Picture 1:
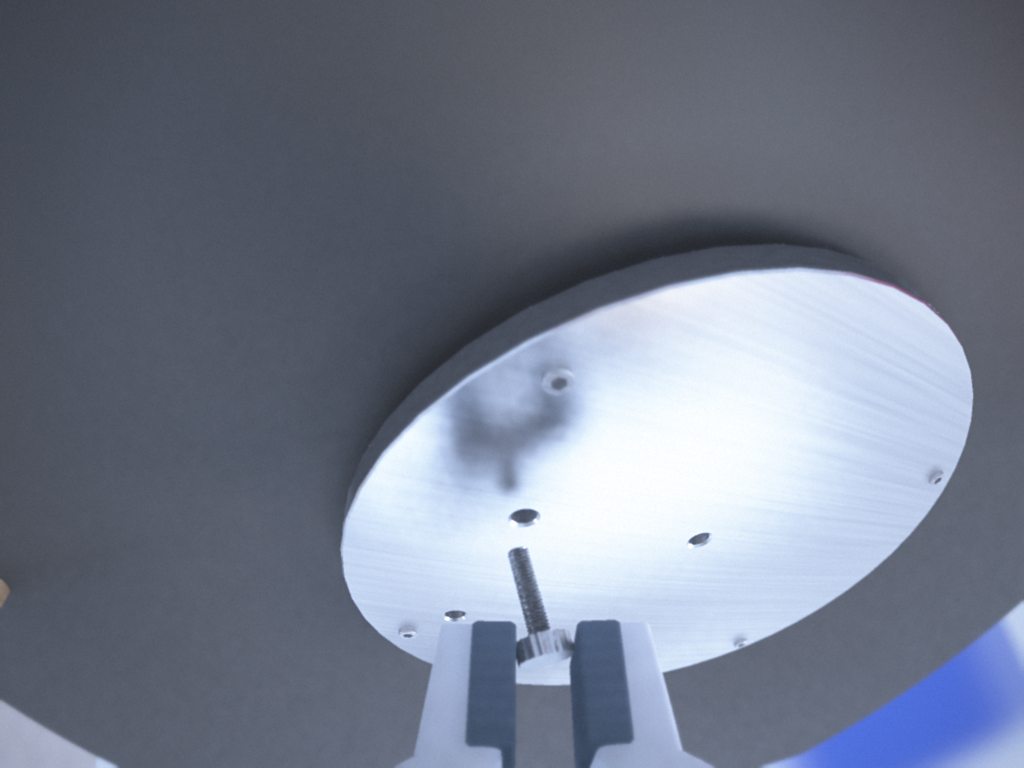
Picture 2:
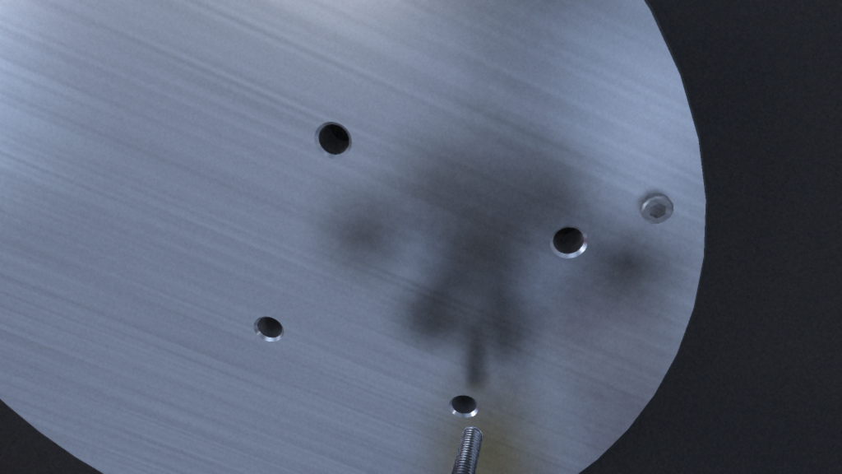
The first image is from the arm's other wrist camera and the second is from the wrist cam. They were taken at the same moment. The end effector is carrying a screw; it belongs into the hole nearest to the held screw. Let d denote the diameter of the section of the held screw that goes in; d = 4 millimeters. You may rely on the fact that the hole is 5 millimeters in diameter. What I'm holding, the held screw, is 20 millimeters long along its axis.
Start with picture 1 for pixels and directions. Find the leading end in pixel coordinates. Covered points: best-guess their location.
[517, 550]

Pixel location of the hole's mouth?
[524, 518]

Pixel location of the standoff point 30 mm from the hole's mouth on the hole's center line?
[546, 671]

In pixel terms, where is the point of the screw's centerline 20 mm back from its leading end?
[546, 657]

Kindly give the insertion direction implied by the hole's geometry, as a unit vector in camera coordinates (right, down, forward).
[-0.10, -0.65, 0.75]

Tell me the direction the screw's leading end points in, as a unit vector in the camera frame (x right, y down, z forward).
[-0.23, -0.73, 0.64]

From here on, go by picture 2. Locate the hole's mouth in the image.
[463, 406]

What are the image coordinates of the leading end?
[472, 434]

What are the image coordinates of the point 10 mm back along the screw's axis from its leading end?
[463, 472]

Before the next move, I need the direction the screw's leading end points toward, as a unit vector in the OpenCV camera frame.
[0.24, -0.33, 0.91]

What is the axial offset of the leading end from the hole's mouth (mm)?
7 mm

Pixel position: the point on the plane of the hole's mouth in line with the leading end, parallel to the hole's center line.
[473, 407]

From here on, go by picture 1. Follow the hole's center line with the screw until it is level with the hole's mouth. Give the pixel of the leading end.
[513, 519]

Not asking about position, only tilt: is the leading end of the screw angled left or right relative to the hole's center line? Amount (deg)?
Left, 7 degrees

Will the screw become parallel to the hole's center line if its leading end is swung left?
No

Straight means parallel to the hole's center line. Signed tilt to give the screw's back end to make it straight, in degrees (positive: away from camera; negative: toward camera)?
-8°

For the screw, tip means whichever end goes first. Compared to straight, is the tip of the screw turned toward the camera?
Yes

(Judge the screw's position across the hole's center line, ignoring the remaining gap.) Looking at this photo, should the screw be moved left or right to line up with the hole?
It should be moved right.
